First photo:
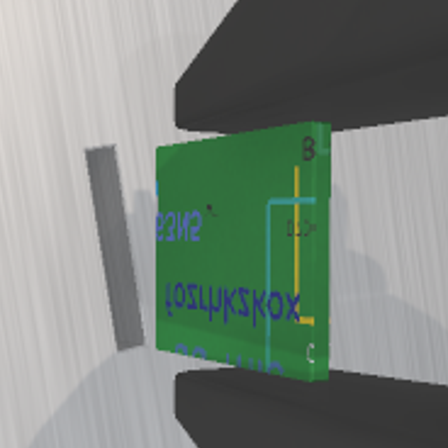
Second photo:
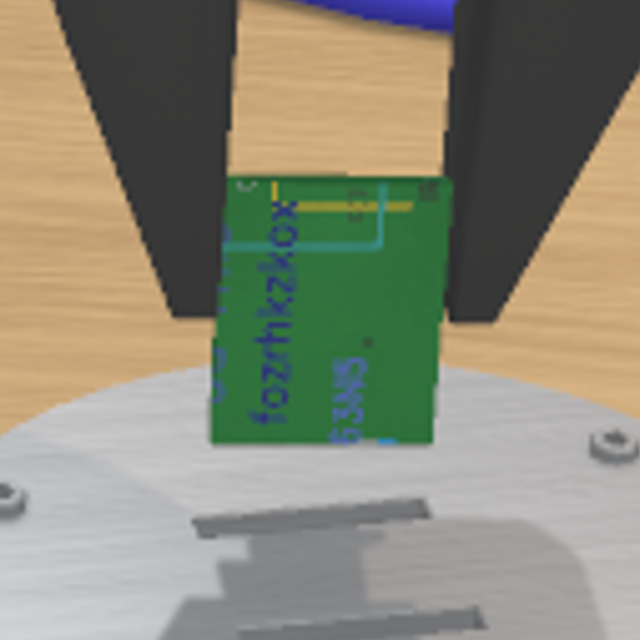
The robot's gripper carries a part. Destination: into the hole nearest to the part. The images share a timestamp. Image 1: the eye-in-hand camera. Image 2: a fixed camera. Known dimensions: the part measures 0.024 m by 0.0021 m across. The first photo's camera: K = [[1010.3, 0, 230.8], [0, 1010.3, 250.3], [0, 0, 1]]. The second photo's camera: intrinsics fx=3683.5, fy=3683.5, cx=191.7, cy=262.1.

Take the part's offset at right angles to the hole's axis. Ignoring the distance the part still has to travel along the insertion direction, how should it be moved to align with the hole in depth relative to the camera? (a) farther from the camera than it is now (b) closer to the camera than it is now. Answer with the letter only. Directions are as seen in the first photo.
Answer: b

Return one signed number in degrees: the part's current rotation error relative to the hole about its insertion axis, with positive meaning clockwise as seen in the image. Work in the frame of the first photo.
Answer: 10
